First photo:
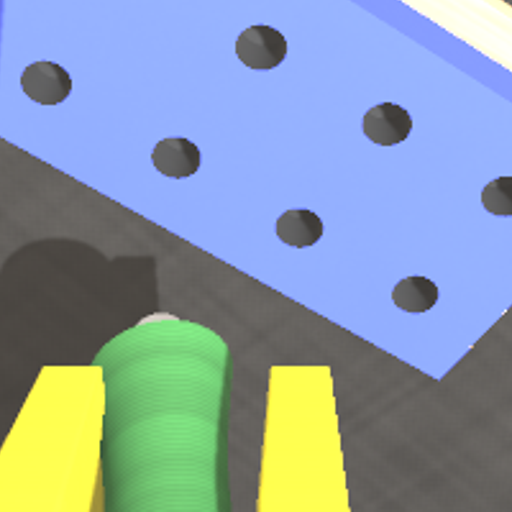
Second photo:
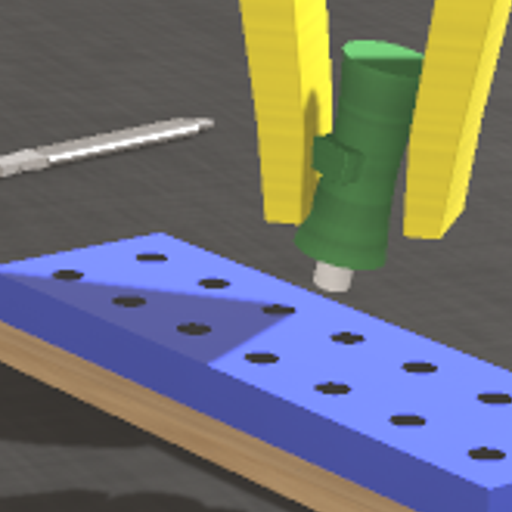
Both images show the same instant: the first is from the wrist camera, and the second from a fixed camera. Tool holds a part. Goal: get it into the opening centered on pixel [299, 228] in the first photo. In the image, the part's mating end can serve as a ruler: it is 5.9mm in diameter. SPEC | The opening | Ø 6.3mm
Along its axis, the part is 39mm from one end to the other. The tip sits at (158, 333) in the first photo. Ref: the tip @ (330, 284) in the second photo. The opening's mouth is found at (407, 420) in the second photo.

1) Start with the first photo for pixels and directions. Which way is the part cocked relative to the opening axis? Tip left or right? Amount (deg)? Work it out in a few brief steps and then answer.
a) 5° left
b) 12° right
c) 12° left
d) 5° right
Tip at (158, 333)
20 mm back along its center line: (167, 491)
If it were straight, that would be at (122, 491)
The difference has a component of 44.0 px right
At about 10.72 px/mm, that's 44.0 / 10.72 = 4.1 mm
Its back end leans asin(4.1 / 20) = 12° that way, so its tip points left
Answer: c
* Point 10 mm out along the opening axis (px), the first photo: (295, 282)
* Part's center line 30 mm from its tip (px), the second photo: (376, 111)
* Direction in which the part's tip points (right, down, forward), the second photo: [-0.20, 0.86, 0.47]
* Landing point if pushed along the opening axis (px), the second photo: (324, 405)
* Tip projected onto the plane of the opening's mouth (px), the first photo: (186, 213)
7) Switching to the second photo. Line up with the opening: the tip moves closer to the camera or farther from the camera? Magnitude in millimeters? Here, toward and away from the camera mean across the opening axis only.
Closer, 5.3 mm
